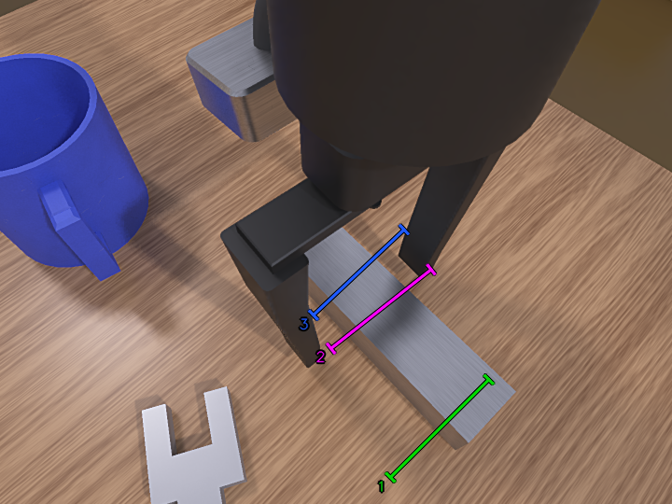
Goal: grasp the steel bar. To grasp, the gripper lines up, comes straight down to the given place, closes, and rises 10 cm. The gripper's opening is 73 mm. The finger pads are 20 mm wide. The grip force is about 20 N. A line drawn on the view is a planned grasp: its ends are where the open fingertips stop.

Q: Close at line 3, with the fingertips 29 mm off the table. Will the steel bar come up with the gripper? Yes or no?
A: No
